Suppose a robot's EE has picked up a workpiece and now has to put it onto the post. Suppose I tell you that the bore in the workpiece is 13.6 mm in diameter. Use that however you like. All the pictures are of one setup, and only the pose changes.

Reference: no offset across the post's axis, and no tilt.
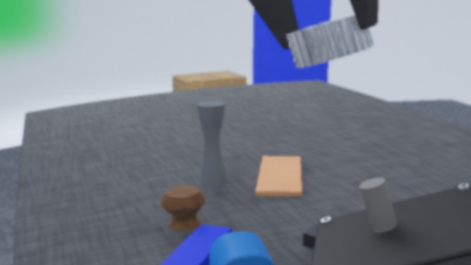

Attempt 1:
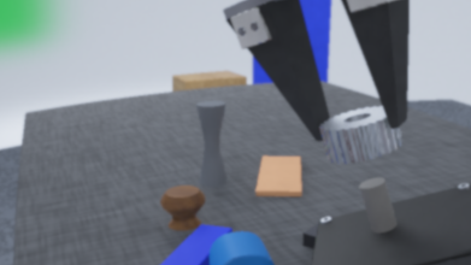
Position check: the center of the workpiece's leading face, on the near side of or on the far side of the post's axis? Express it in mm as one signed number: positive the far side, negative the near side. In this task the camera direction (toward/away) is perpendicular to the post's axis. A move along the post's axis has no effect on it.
1.9
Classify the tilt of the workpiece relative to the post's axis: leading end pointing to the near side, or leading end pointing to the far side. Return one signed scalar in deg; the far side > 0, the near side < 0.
1
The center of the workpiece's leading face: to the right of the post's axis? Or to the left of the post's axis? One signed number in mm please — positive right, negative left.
1.1
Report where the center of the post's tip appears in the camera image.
(372,183)
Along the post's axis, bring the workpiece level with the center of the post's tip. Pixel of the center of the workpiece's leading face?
(374,181)

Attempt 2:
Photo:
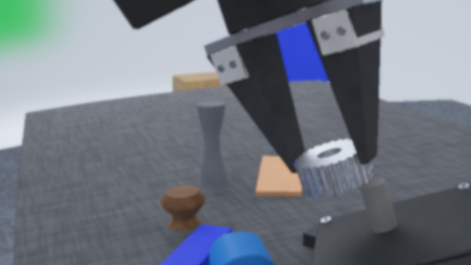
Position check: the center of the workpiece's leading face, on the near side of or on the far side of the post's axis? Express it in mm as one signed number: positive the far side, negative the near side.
9.7
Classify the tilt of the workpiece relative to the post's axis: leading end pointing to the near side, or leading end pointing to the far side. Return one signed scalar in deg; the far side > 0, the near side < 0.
2
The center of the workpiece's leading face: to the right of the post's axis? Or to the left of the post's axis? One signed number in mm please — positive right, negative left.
-16.3
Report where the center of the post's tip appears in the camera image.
(372,183)
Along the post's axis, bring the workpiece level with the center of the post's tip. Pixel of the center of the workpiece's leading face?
(339,186)

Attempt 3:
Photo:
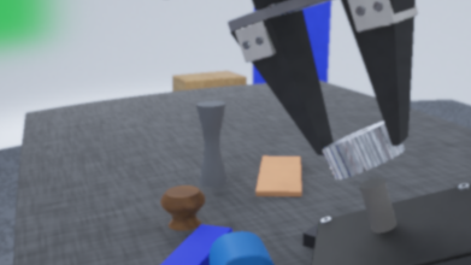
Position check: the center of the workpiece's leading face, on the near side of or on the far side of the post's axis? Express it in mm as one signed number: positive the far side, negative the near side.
1.0
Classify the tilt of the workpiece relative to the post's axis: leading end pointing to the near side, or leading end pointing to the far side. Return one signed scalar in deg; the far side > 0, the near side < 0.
-10
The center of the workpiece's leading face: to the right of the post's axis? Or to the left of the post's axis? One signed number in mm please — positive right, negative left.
1.6
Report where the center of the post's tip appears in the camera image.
(372,183)
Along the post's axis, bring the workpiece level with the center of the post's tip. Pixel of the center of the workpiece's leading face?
(375,181)

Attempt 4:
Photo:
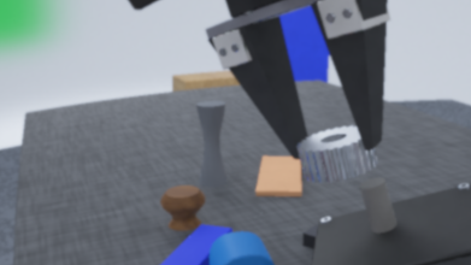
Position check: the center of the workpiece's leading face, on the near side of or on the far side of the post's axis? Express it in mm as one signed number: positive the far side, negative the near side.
7.5
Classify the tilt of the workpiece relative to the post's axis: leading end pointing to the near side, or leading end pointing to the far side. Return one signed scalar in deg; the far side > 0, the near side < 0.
2
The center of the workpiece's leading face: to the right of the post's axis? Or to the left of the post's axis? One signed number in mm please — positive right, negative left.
-13.1
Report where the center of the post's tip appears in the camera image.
(372,183)
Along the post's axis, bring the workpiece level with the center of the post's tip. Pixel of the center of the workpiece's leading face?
(345,185)

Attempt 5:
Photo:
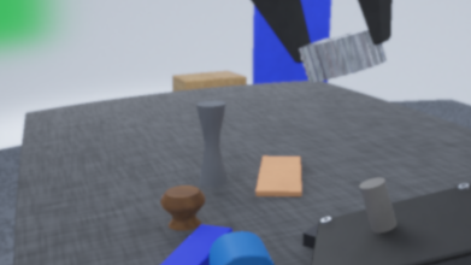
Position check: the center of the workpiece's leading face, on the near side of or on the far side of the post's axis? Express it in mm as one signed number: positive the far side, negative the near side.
-2.0
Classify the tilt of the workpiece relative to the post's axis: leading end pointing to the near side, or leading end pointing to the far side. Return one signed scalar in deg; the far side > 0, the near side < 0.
0
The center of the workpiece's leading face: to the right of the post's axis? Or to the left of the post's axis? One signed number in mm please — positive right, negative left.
3.6
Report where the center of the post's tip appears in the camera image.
(372,183)
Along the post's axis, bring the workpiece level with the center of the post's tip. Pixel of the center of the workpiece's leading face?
(379,182)
